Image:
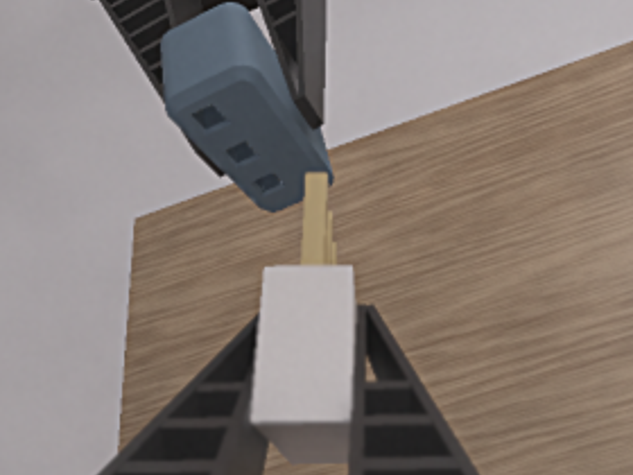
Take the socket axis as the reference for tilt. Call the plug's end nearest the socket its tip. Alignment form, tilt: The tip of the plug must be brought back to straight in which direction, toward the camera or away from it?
The tip must be brought back 4° away from the camera.

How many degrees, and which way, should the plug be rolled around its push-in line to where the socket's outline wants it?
19° counterclockwise.

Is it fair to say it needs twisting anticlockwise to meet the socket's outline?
Yes

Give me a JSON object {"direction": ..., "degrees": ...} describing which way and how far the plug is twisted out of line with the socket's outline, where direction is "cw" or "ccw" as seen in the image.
{"direction": "cw", "degrees": 19}

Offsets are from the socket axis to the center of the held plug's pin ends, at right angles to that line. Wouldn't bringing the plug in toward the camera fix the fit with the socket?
No

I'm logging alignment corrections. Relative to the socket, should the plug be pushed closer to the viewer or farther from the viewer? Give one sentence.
It should be pushed farther from the viewer.

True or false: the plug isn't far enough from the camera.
True

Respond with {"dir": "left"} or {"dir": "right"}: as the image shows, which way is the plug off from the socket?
{"dir": "right"}

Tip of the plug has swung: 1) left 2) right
2

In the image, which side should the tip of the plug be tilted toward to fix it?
Left

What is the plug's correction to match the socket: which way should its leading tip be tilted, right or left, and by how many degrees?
Left, 13 degrees
